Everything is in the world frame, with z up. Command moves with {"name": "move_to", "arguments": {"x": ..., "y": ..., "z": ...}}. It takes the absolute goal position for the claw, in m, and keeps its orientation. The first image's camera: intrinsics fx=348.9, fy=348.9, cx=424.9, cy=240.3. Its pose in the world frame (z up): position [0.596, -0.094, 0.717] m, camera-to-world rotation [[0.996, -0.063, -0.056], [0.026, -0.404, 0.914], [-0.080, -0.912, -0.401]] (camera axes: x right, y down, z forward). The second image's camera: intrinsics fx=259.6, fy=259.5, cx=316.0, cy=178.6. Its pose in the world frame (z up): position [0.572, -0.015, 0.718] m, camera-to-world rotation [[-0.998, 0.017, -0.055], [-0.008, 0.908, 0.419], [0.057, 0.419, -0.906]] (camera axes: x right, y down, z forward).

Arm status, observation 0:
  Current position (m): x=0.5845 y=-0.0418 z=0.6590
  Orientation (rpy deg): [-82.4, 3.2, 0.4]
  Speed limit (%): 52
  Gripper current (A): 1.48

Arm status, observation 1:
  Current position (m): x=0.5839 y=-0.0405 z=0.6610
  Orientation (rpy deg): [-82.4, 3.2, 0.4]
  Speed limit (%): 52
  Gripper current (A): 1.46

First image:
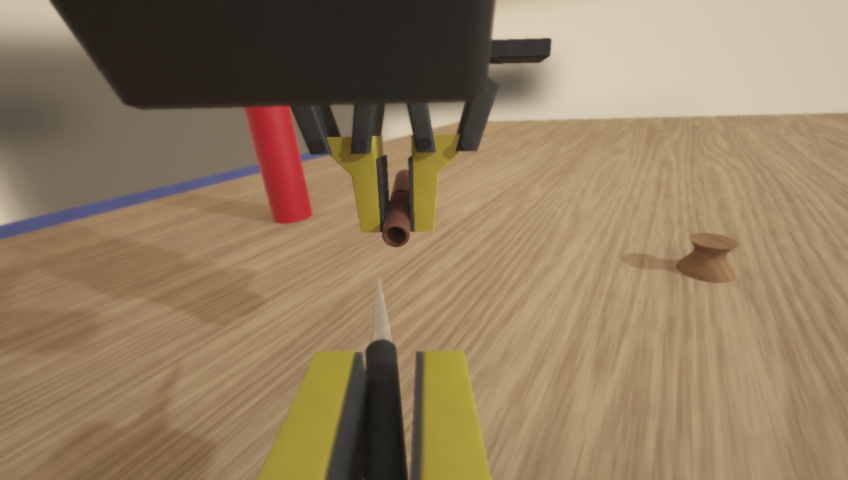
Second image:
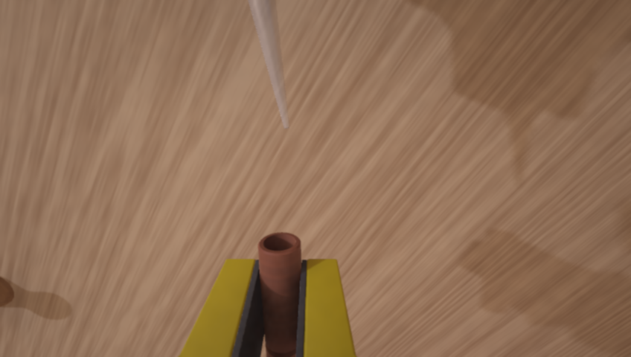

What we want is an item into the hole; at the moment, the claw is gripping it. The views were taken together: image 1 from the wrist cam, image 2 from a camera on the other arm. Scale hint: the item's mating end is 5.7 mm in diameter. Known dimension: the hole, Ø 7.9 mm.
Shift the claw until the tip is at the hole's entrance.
{"name": "move_to", "arguments": {"x": 0.5867, "y": -0.0131, "z": 0.6633}}
